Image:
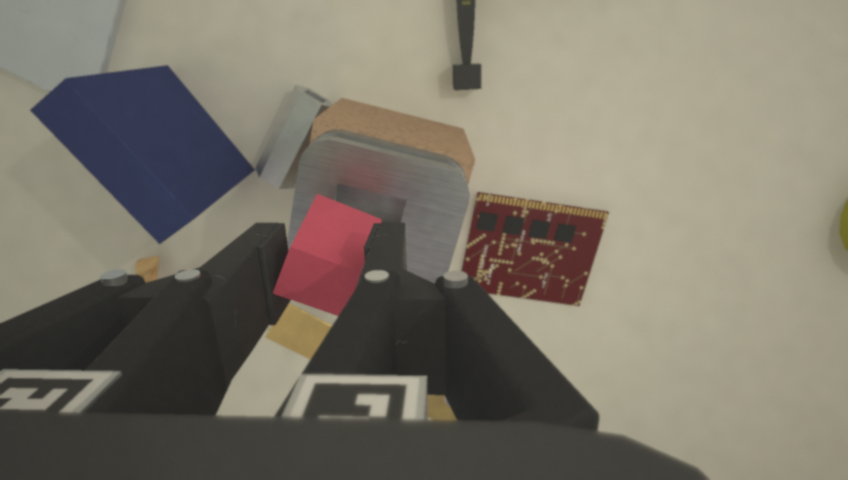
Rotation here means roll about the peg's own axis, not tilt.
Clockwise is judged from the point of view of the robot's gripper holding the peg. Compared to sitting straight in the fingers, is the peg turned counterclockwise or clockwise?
Clockwise
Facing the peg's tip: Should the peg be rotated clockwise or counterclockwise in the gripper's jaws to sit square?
Clockwise
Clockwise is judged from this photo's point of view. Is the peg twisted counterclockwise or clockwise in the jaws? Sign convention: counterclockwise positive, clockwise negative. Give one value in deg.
-25.4
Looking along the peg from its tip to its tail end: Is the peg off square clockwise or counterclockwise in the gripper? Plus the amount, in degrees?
Counterclockwise, 25.4°
